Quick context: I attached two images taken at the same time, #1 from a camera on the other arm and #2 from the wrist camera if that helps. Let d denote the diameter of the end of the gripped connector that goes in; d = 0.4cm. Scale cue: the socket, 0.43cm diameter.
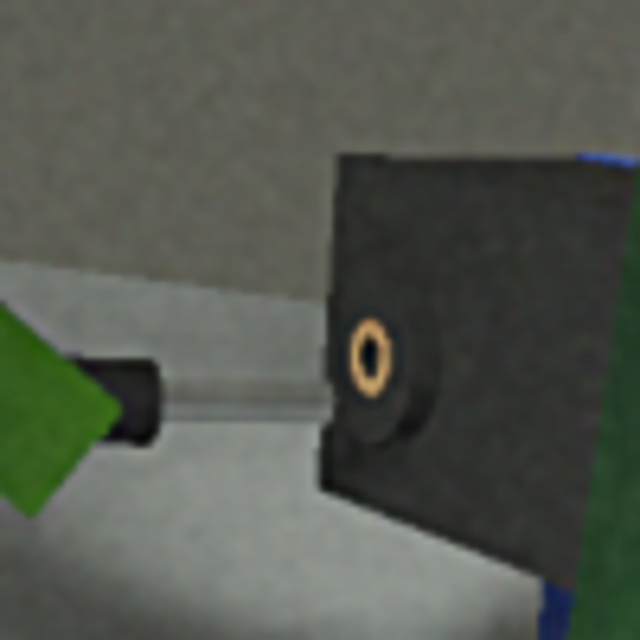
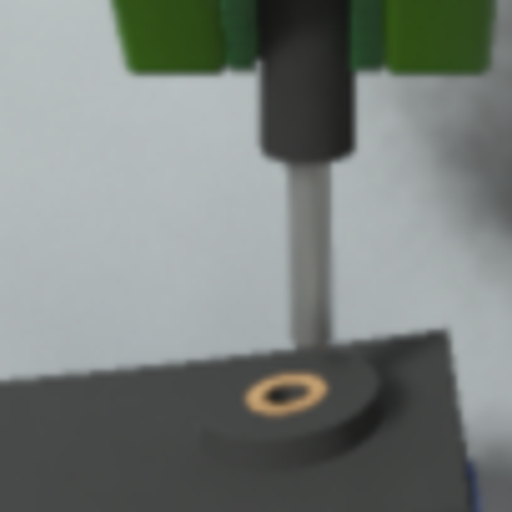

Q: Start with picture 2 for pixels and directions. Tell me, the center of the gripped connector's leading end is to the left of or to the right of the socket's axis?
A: Right

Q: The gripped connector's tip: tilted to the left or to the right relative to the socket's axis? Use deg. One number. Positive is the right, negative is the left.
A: -8

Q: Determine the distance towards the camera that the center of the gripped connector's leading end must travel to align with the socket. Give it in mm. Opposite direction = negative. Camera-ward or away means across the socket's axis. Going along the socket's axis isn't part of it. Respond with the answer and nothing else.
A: 4.3

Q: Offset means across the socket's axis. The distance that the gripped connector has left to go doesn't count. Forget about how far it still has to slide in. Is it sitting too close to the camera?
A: No

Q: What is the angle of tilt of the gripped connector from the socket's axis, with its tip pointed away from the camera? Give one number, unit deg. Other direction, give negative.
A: 1
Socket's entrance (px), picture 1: (370, 357)
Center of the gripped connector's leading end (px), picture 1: (333, 402)
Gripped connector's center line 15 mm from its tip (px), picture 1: (181, 402)
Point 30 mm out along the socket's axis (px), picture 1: (76, 362)
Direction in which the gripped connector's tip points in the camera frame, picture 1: [0.96, -0.02, 0.29]
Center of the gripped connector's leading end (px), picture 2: (311, 343)
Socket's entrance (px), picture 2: (286, 393)
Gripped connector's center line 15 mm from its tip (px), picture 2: (308, 183)
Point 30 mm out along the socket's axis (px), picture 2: (224, 59)
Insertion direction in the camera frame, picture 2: [0.15, 0.97, 0.19]
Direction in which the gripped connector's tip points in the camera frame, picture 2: [0.00, 0.98, 0.20]
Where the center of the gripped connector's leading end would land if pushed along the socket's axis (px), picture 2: (315, 366)
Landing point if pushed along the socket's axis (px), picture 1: (354, 402)

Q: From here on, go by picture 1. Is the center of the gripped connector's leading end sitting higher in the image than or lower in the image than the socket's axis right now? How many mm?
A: 4.2 mm lower

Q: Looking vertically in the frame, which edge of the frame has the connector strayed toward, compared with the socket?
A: The bottom edge
